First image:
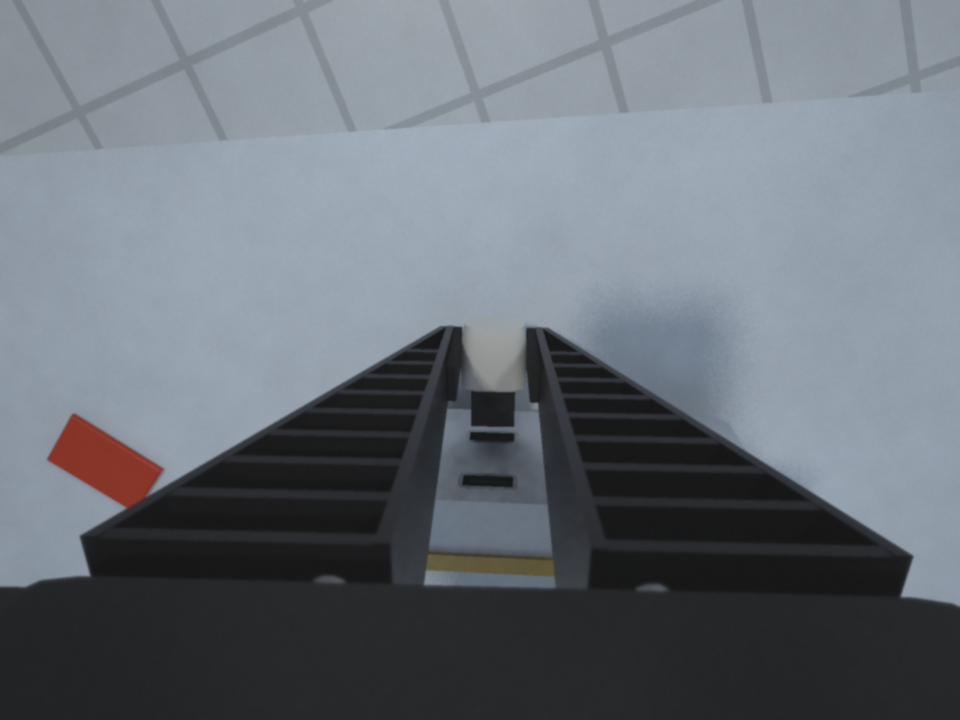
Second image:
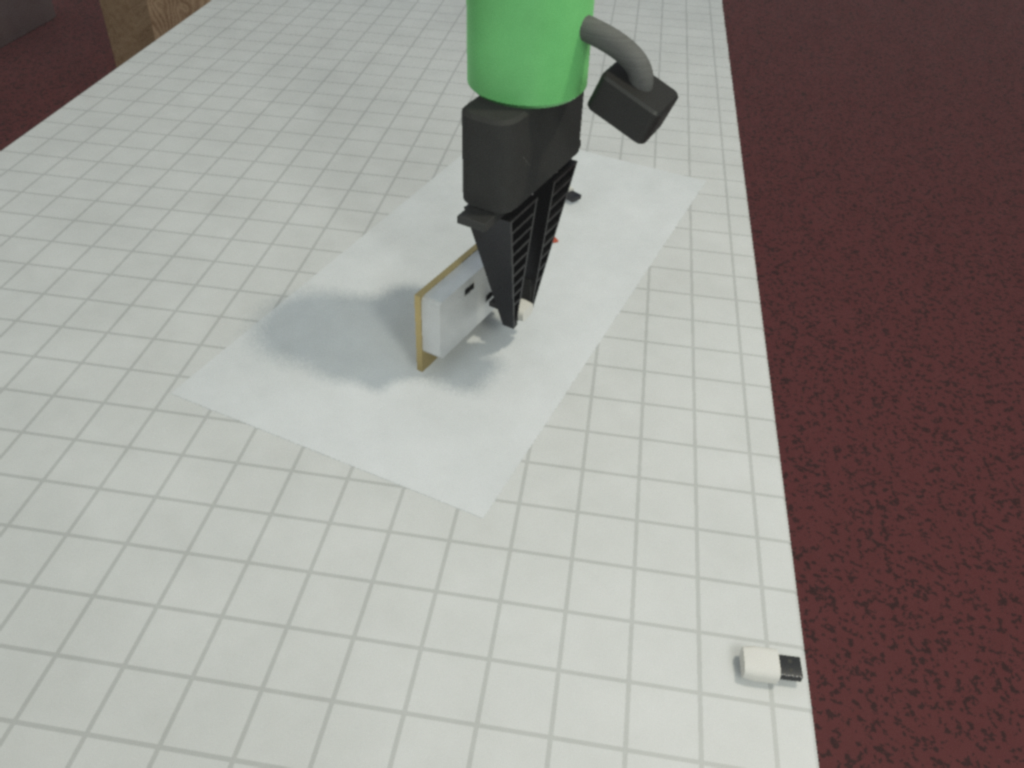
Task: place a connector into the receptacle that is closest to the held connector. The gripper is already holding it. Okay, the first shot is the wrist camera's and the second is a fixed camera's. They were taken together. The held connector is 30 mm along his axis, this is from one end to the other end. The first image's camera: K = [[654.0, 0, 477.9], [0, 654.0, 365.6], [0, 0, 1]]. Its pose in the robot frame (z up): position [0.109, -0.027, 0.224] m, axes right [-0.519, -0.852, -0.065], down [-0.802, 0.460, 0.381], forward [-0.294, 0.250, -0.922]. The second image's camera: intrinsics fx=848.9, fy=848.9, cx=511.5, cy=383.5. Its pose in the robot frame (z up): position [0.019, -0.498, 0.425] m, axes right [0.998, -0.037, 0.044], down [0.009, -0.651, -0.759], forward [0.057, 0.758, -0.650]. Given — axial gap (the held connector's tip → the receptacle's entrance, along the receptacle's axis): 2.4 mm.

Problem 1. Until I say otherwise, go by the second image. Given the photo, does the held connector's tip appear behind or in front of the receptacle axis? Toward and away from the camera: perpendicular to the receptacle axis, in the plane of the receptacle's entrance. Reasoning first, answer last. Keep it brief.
The second image: tip at [493, 299], receptacle at [490, 294]
The first image: tip at [492, 423], receptacle at [492, 436]
Let g be the gap along the axis, d the offset away from the second image's camera, and s the offset downward in the second image
s ≈ 2.6 mm
In the second image it looks 3.0 mm out along the axis: 0.91 g + 0.41 d = 3.0
In the first image it looks 0.1 mm across the axis (right is positive): -0.76 d + 0.65 s = 0.1
Solving: g = 2.4 mm, d = 2.1 mm
Final answer: behind

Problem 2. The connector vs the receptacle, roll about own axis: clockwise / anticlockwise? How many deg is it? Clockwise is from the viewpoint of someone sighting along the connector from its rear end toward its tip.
2 deg anticlockwise

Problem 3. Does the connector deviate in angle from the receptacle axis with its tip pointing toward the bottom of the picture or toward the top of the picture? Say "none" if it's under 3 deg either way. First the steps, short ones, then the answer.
Tip at [493, 299]
20 mm back along its center line: [516, 308]
If it were straight, that would be at [516, 308]
The difference has a component of 0.0 px toward the bottom of the picture
At about 1.36 px/mm, that's 0.0 / 1.36 = 0.0 mm
Its rear end leans asin(0.0 / 20) = 0° that way
Final answer: none

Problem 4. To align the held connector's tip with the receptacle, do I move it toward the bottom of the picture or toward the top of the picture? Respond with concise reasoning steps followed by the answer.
Tip at [493, 299], receptacle at [490, 294]
Gap along the axis ≈ 2.4 mm
Pushed straight in, it lands at [490, 298]
Its miss has a component of 3.5 px toward the bottom of the picture
Scale that way ≈ 1.35 px/mm
Offset = 3.5 / 1.35 = 2.6 mm
Final answer: up
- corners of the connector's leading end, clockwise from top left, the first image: [471, 419], [513, 420], [514, 427], [470, 426]
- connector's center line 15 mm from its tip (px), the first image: [493, 374]
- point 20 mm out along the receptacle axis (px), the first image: [493, 369]
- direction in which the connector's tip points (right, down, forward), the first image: [-0.01, 0.92, 0.38]
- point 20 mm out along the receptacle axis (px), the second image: [513, 303]
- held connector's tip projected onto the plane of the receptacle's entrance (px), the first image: [492, 431]

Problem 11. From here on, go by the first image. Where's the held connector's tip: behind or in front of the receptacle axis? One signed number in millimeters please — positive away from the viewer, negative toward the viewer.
3.4

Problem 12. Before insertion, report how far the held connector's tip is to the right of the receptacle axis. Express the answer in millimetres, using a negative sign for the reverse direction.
0.1
